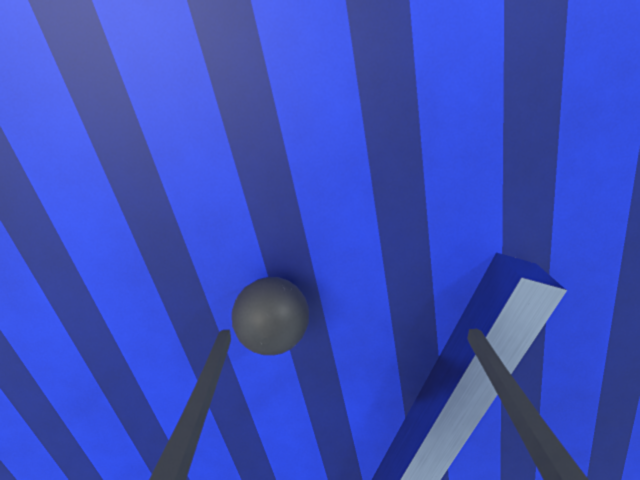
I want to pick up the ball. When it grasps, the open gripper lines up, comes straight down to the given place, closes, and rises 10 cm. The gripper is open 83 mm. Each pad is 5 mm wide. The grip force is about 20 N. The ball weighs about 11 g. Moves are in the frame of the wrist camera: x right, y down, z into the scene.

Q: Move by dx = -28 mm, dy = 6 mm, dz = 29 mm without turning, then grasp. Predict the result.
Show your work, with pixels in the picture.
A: Open fingertips: (180, 330) and (374, 329)
Their height above the table: 19 mm
Way in: clear.
The fingers overlap it by 13 mm from their tips.
Width at the pads: 31 mm
Once gripped, the pads press on it about 20° from head-on.
Weight: about 11 g
Center of mass: (270, 315), 5 mm horizontally from the middle of where it's gripped
The pads can hold that.
Answer: It's held firmly, and lifts cleanly.
